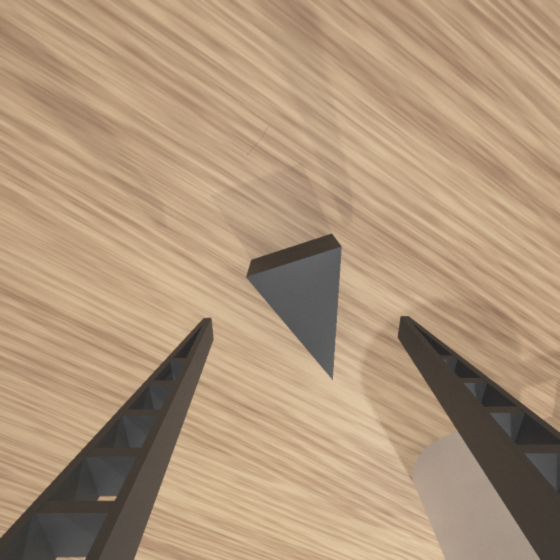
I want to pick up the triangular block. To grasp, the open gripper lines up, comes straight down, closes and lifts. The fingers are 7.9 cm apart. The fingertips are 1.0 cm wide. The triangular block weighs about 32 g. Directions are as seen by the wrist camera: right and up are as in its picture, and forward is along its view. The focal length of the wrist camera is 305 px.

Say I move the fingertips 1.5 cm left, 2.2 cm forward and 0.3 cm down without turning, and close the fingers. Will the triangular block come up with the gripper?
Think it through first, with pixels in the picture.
Open fingertips: (192, 327) and (351, 325)
Their height above the table: 1.5 cm
Way in: clear.
The fingers overlap it by 1.0 cm from their tips.
Width at the pads: 1.9 cm
Once gripped, the pads press on it about 20° from head-on.
Weight: about 32 g
Center of mass: (305, 294), 1.7 cm horizontally from the middle of where it's gripped
The pads can hold that.
Answer: Yes.
